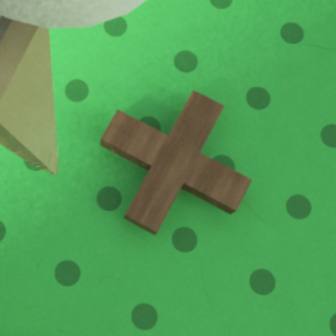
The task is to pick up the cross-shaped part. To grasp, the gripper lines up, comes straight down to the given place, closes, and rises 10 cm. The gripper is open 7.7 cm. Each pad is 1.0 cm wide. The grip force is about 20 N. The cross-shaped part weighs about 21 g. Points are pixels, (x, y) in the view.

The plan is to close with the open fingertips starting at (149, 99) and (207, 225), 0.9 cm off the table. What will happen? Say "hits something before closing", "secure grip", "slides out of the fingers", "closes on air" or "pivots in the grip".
secure grip
